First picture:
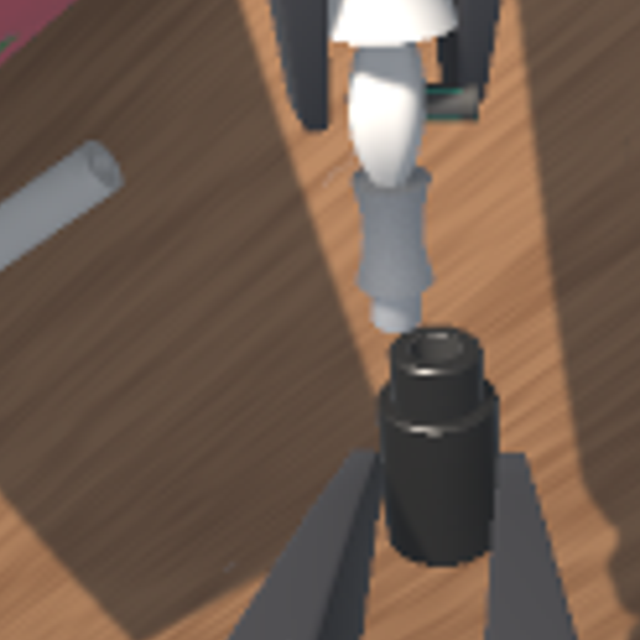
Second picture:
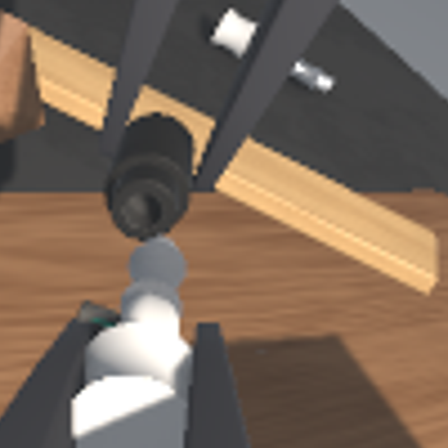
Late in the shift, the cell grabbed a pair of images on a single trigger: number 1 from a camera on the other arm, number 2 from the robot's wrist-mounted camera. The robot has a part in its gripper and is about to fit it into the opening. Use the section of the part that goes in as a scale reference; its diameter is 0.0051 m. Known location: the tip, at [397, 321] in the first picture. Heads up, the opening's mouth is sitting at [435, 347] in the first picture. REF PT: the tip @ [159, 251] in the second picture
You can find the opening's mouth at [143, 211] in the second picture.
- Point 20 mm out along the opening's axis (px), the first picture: [429, 163]
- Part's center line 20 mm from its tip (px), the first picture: [389, 142]
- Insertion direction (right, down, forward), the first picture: [-0.02, 0.89, 0.45]
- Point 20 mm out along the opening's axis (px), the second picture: [129, 278]
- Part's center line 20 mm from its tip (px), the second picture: [148, 322]
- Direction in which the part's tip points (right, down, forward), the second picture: [-0.01, -0.36, 0.93]
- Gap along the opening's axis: 0 mm
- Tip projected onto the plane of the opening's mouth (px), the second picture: [160, 251]
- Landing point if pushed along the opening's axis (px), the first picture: [397, 322]

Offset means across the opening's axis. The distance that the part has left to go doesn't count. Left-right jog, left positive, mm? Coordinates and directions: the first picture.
-4 mm

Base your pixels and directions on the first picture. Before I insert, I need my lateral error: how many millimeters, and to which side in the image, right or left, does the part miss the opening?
4 mm, left

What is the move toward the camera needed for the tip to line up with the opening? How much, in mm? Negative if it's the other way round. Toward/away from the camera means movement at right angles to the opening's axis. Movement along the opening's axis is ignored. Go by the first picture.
+5

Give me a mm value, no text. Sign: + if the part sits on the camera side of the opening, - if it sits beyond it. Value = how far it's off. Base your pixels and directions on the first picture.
-5

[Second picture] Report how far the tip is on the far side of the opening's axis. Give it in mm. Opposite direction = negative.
+6
